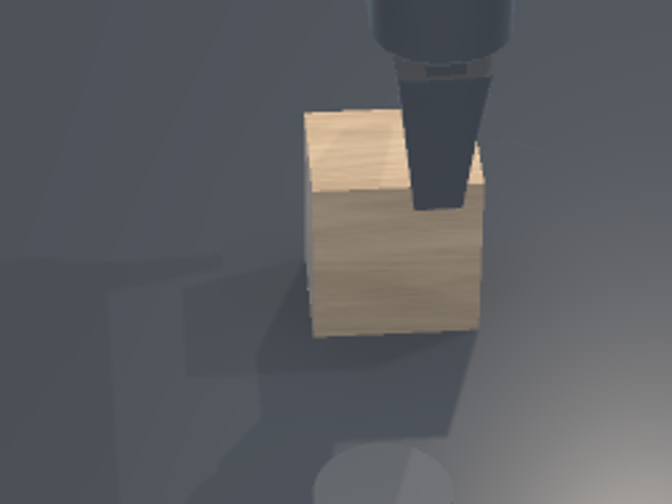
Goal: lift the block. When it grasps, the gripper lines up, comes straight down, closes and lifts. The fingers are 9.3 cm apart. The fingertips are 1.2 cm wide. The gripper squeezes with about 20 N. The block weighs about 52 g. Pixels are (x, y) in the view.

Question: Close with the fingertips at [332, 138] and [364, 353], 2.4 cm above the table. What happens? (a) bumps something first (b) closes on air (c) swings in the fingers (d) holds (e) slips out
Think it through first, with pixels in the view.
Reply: Way in: clear.
The fingers overlap it by 2.9 cm from their tips.
Width at the pads: 3.4 cm
Once gripped, the pads press on it head-on.
Weight: about 52 g
Center of mass: [391, 221], 1.3 cm horizontally from the middle of where it's gripped
The pads can hold that.
Answer: d
